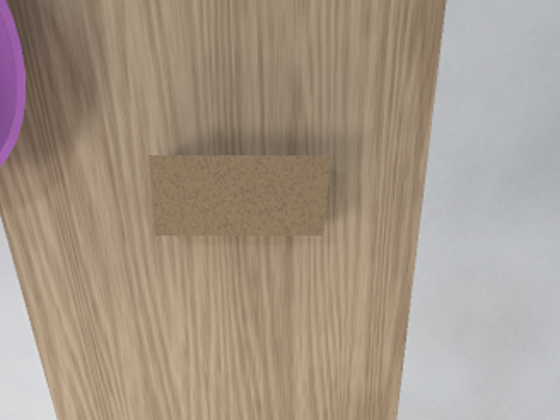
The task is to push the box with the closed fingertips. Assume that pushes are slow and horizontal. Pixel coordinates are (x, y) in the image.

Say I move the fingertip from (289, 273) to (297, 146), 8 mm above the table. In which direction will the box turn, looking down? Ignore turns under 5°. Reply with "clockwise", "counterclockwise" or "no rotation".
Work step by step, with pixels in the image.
In the image, it goes mostly up.
The center of mass is at (238, 196).
The push's line passes right of the center of mass.
Pushing up, right of the center of mass, turns it counterclockwise.
Answer: counterclockwise
